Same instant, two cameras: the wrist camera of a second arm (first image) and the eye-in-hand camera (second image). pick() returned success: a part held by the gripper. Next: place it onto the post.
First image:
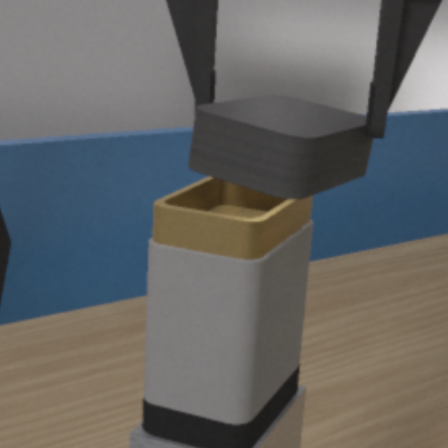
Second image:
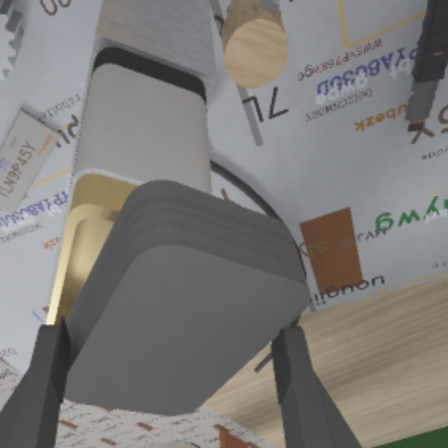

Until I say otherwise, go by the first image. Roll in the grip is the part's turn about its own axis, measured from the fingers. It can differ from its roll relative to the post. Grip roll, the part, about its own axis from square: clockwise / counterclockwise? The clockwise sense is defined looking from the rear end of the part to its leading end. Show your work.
Across its leading end, its midline runs from [227, 154] to [336, 187]
Square in the fingers, that would run from [219, 159] to [342, 181]
So it's rolled about 26° clockwise
Answer: clockwise

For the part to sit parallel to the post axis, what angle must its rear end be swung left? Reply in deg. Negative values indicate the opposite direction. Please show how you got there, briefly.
Leading end at [280, 170]
10 mm back along its center line: [286, 140]
If it were straight, that would be at [283, 139]
The difference has a component of 3.1 px right
At about 3.14 px/mm, that's 3.1 / 3.14 = 1.0 mm
Its rear end leans asin(1.0 / 10) = 6° that way, so its leading end points left
Answer: +6

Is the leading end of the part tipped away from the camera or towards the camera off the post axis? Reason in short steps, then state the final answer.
If it were straight, the part would be seen about 78° from end-on
It's seen about 76° from end-on
Its rear end leans 78 - 76 = 2° towards the camera, so its leading end points away from the camera
Answer: away

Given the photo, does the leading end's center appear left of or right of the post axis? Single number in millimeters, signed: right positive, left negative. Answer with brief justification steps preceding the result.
Leading end at [280, 170], post at [237, 194]
Gap along the axis ≈ 6.7 mm
Pushed straight on, it lands at [279, 190]
Its miss has a component of 40.8 px right
Scale that way ≈ 3.12 px/mm
Offset = 40.8 / 3.12 = 13.1 mm
Answer: +13.1

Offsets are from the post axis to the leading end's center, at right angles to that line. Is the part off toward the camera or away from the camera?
away from the camera

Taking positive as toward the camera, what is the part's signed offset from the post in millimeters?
-9.0 mm

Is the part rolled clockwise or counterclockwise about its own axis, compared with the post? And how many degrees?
clockwise, 8°
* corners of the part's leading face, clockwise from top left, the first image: [178, 166], [269, 144], [372, 173], [294, 203]
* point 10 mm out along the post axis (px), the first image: [239, 163]
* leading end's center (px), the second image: [165, 292]
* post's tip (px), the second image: [119, 296]
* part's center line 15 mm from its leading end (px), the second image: [171, 340]
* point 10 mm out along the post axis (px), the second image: [116, 324]
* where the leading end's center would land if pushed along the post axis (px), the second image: [165, 272]
